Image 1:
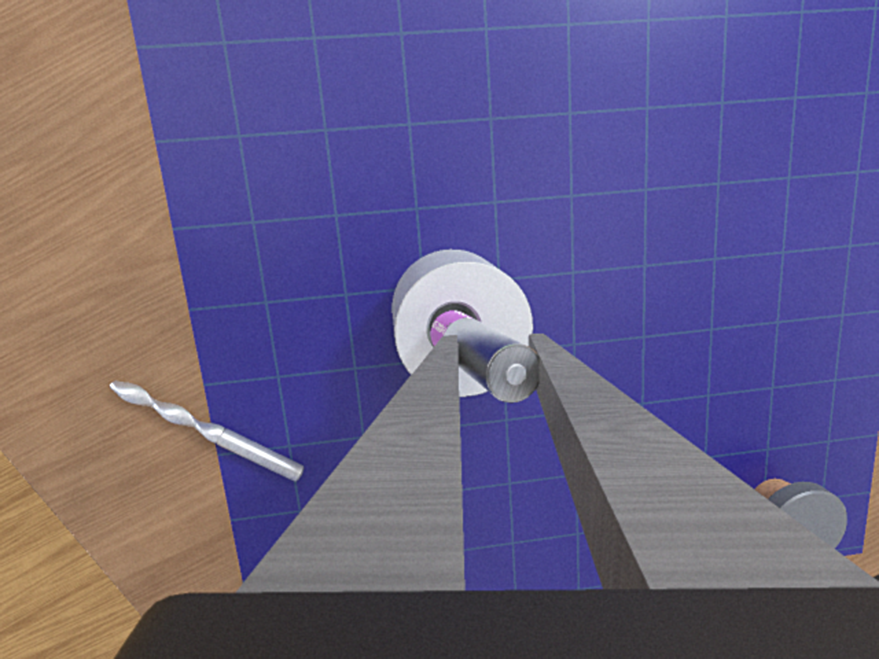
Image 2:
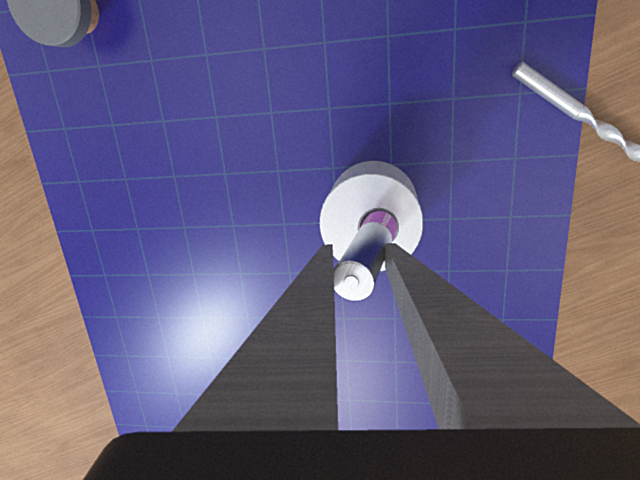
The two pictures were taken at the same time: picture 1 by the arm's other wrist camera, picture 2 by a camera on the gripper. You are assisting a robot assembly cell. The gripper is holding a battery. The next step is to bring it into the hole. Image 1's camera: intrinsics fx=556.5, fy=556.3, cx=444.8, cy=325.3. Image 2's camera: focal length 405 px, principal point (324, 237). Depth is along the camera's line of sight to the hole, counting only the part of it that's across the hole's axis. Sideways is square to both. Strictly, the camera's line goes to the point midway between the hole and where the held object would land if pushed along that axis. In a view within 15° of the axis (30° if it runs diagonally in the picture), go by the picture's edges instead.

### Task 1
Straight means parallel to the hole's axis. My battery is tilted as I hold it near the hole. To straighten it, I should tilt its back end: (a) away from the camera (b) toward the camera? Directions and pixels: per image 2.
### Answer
b
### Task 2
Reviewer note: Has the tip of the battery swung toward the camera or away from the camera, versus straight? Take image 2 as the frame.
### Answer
The tip has swung 3° toward the camera.
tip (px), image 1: (451, 332)
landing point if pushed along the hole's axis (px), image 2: (380, 225)
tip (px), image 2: (380, 226)
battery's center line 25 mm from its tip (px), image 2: (371, 244)
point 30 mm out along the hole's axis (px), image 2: (377, 246)
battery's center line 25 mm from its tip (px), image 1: (471, 345)
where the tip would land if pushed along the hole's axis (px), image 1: (451, 331)
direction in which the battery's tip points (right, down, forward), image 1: [-0.28, -0.18, 0.94]
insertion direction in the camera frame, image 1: [-0.12, -0.24, 0.96]
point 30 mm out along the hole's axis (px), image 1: (465, 349)
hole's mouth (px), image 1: (454, 328)
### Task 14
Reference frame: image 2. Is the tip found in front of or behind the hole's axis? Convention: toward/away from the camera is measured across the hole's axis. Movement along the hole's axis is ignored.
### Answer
in front
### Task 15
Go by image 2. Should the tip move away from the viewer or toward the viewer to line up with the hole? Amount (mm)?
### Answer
1.3 mm away
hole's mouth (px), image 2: (378, 227)
